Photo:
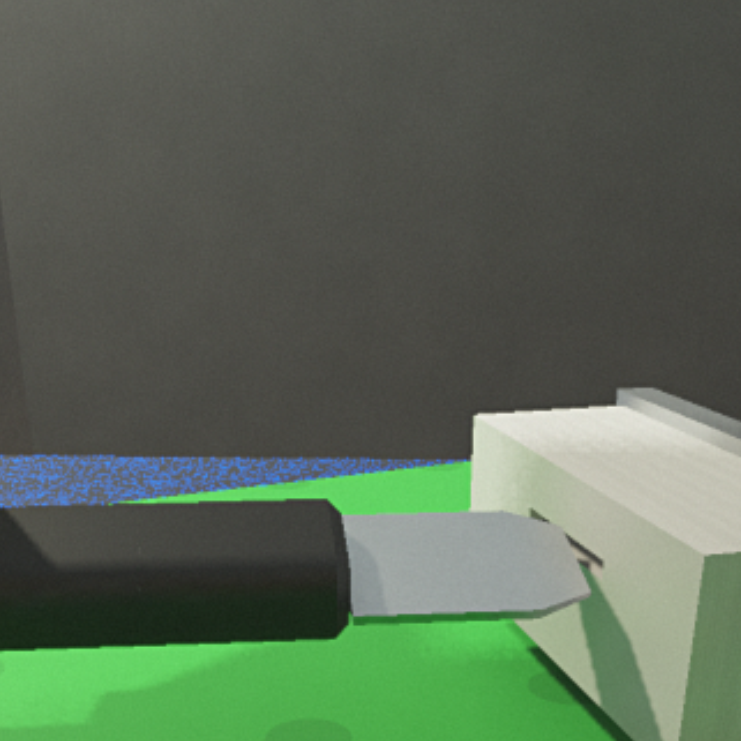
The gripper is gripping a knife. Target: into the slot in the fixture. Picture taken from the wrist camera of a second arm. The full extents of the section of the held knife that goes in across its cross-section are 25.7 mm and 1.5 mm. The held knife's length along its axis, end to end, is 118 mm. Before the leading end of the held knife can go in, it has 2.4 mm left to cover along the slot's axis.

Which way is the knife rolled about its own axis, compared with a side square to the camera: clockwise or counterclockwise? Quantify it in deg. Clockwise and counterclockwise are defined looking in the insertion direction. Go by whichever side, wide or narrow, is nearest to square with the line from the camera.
34 deg clockwise
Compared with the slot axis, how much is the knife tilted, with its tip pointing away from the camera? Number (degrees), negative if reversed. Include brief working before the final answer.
If it were straight, the knife would be seen about 66° from end-on
It's seen about 74° from end-on
Its tail end leans 74 - 66 = 8° away from the camera, so its tip points towards the camera
Final answer: -8
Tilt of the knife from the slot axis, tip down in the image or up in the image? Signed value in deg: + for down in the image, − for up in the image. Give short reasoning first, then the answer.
Tip at (575, 559)
50 mm back along its center line: (224, 570)
If it were straight, that would be at (228, 591)
The difference has a component of 20.9 px up in the image
At about 7.33 px/mm, that's 20.9 / 7.33 = 2.9 mm
Its tail end leans asin(2.9 / 50) = 3° that way, so its tip points down in the image
Final answer: +3
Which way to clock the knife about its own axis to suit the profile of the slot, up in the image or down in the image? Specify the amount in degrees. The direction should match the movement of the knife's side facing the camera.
14 deg up
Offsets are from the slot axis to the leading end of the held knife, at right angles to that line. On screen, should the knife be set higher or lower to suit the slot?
higher
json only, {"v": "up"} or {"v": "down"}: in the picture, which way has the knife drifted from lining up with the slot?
{"v": "down"}
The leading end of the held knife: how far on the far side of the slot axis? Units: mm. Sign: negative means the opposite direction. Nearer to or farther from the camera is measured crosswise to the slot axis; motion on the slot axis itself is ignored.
-9.1
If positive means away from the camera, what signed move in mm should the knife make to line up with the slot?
+9.1 mm
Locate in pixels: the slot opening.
(563, 541)
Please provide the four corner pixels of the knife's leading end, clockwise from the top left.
(561, 526), (591, 591), (590, 596), (560, 530)
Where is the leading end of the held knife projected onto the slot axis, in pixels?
(548, 542)
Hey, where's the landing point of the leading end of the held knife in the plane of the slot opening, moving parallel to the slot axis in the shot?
(590, 558)
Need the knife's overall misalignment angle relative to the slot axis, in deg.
8
